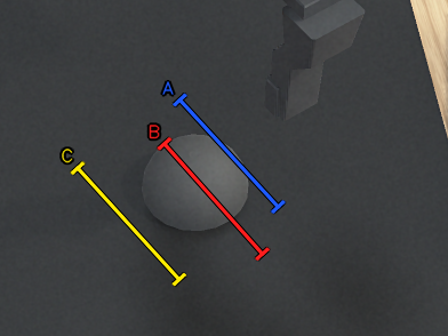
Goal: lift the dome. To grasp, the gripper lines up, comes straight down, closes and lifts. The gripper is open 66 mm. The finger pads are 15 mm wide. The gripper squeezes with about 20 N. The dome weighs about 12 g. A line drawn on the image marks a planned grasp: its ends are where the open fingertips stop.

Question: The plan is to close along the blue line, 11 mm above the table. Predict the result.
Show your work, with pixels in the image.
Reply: Open fingertips: [179, 99] and [278, 206]
Way in: clear.
The fingers overlap it by 8 mm from their tips.
They meet a corner or a slope.
That's too steep for friction to hold.
Answer: It slips out of the fingers as they lift.
